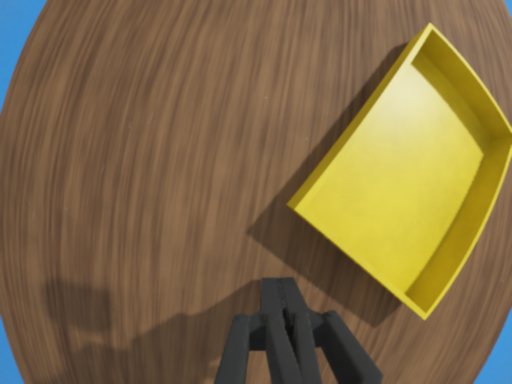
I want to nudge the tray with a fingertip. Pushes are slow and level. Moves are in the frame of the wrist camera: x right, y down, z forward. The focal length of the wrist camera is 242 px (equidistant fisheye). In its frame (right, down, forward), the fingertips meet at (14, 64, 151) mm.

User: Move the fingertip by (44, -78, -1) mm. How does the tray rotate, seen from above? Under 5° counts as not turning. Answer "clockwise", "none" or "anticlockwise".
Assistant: clockwise

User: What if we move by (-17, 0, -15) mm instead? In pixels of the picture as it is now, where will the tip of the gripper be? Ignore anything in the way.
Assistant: (250, 297)
